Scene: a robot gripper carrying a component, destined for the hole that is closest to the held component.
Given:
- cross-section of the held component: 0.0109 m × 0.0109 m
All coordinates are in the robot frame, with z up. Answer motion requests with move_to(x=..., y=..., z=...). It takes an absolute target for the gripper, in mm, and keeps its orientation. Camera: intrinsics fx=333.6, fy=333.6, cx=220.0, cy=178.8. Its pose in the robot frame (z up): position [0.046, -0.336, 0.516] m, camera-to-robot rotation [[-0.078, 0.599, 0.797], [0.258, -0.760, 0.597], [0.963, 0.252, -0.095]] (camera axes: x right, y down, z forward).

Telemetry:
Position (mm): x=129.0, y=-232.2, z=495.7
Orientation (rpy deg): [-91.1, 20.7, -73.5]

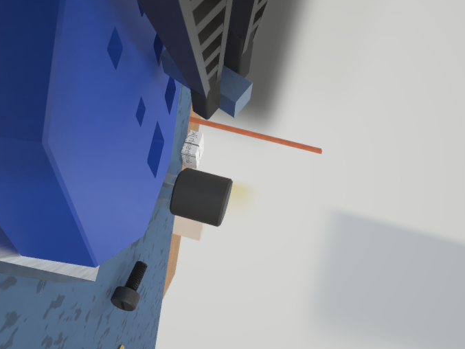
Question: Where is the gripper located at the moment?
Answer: x=129.0, y=-232.2, z=495.7
